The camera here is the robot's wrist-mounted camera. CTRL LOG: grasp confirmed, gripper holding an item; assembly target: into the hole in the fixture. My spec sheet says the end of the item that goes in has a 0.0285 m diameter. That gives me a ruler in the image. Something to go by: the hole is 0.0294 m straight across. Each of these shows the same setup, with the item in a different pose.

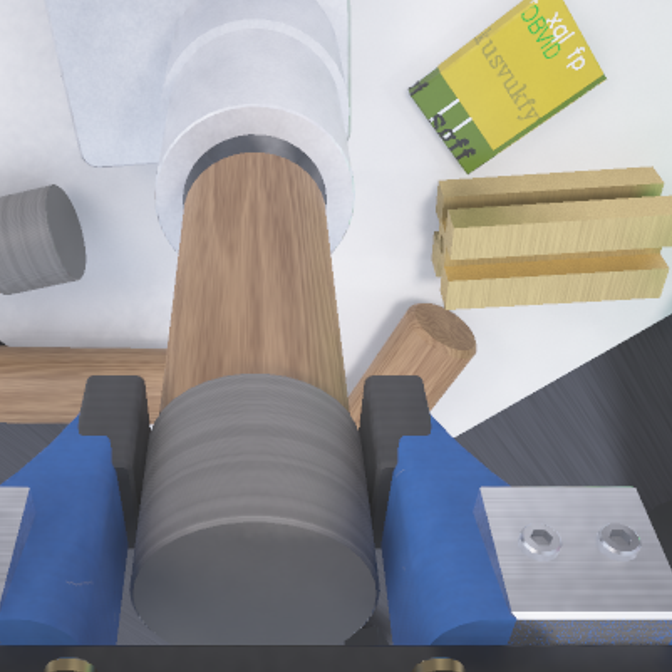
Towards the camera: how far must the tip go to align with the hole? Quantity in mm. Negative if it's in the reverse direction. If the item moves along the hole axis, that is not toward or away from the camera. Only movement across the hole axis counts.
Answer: 0.0
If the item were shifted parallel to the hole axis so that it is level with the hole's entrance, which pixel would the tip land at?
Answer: [254, 203]

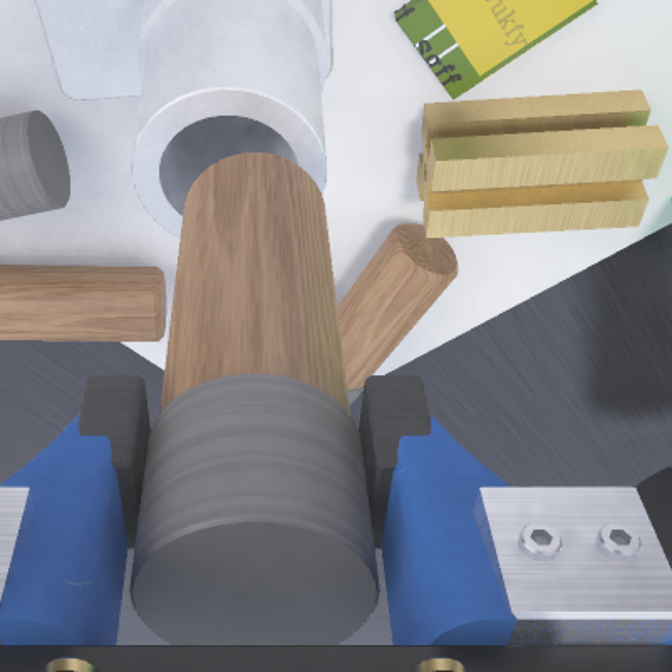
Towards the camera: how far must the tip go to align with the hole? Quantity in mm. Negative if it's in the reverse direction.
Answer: -0.5
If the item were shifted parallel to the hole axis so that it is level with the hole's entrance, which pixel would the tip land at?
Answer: [254, 176]

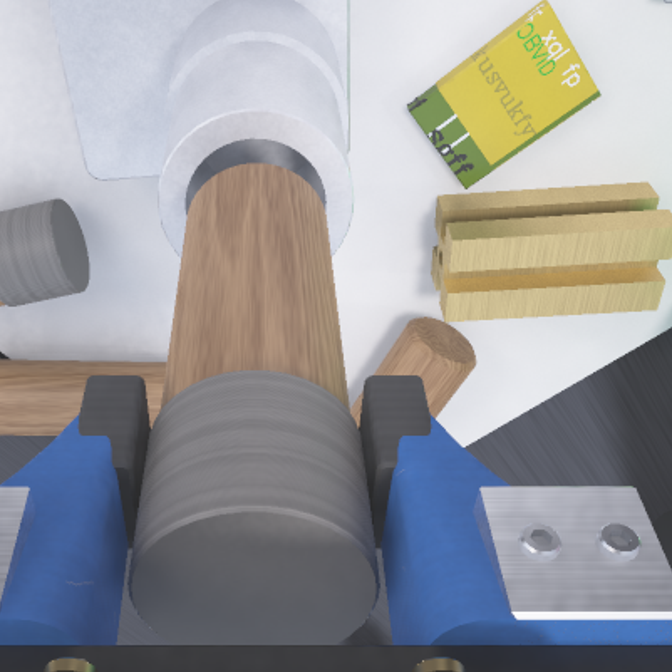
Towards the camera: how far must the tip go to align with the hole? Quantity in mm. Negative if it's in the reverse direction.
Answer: 0.4
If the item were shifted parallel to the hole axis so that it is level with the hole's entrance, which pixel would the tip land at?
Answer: [256, 209]

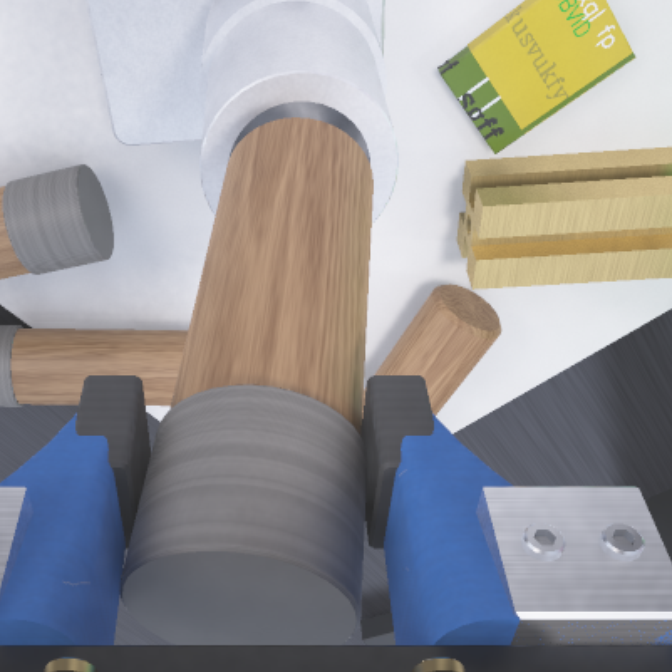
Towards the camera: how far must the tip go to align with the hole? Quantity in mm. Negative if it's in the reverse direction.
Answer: -4.1
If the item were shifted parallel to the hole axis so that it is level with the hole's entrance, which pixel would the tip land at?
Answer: [297, 153]

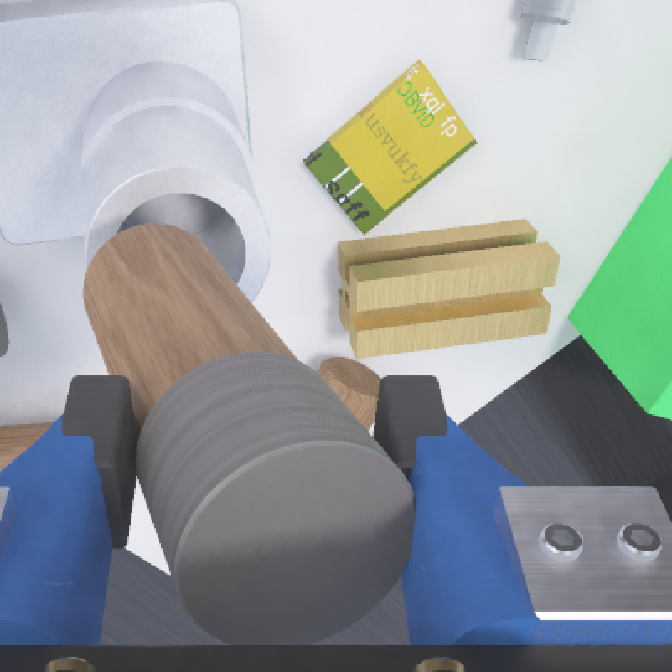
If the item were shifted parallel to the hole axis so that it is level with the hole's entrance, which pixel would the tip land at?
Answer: [148, 260]

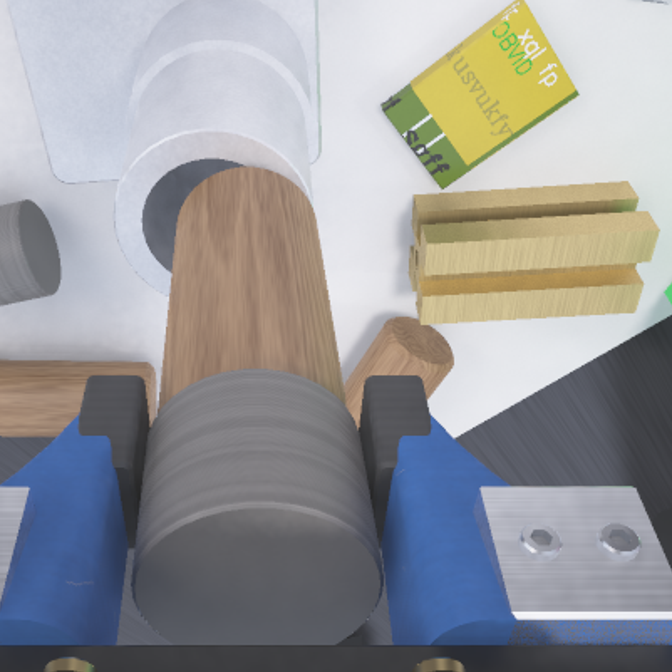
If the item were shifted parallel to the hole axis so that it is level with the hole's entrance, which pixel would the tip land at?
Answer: [246, 227]
